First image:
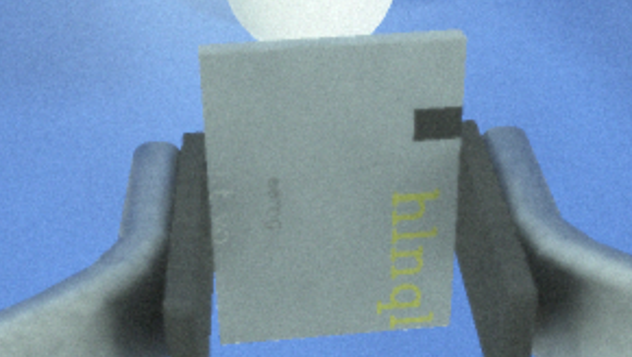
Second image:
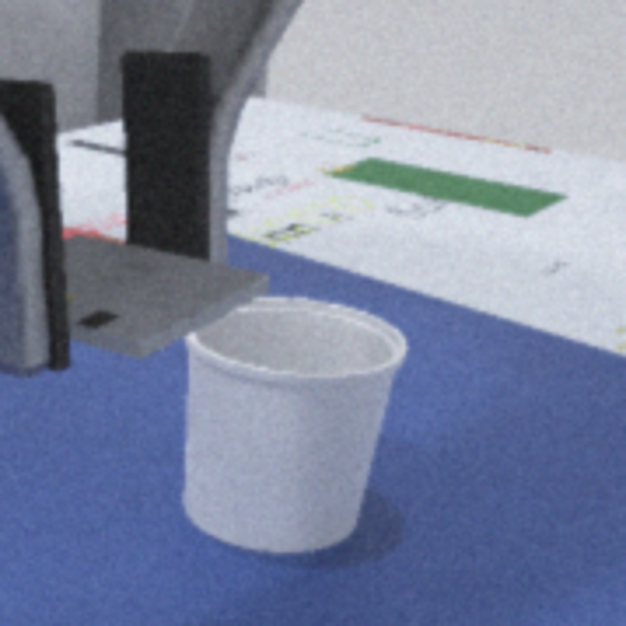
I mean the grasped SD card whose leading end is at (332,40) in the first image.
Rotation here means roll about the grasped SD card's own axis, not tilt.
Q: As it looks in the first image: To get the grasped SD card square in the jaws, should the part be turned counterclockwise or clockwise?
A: clockwise

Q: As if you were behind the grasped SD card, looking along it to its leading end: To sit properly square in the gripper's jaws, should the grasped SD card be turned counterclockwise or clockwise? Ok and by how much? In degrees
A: counterclockwise, 4 degrees
